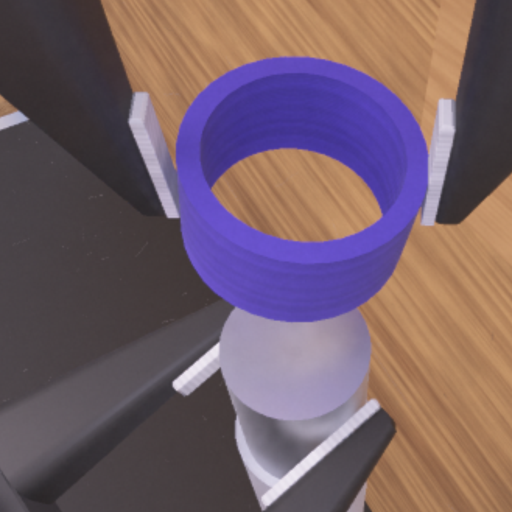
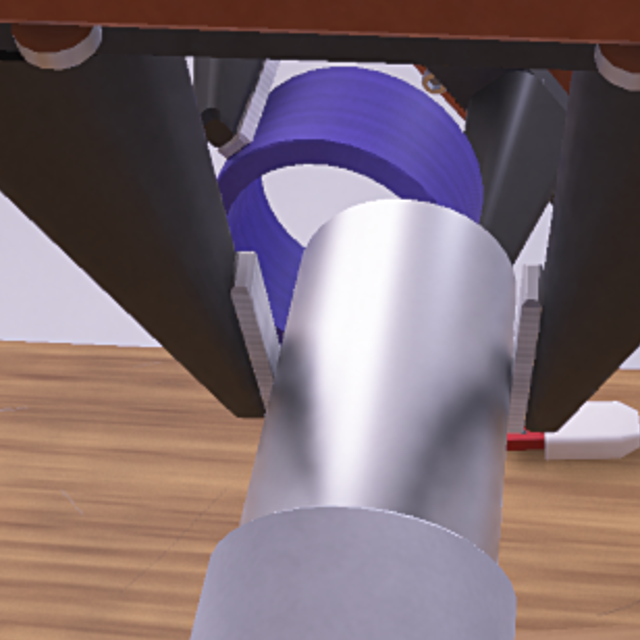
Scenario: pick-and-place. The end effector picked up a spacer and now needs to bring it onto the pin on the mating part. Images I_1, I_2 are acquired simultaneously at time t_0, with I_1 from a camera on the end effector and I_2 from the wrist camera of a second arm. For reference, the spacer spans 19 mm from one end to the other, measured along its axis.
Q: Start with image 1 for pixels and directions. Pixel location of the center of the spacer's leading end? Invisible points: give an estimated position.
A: x=294, y=222
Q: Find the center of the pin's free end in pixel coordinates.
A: x=294, y=346
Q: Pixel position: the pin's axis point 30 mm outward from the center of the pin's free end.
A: x=284, y=258
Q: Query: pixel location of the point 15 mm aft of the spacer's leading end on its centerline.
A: x=302, y=167
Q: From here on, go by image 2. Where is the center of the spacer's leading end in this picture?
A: x=330, y=264
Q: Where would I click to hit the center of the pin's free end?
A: x=407, y=288
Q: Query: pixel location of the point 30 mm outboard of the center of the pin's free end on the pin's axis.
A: x=431, y=130
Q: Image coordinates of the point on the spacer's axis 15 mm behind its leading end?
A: x=354, y=200
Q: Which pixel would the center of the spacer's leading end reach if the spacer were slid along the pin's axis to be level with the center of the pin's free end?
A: x=313, y=341
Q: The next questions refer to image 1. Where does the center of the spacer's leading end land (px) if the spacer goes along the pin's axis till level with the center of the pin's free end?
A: x=297, y=265
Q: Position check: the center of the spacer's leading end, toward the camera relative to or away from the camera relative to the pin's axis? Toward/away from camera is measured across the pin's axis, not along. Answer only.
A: Away
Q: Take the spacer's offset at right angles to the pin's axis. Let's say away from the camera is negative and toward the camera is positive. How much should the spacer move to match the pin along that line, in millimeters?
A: +15.5 mm
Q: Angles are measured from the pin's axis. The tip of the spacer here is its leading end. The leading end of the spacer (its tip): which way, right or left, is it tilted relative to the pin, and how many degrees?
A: Left, 7°
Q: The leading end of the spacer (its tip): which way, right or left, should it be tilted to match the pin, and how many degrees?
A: Right, 7°
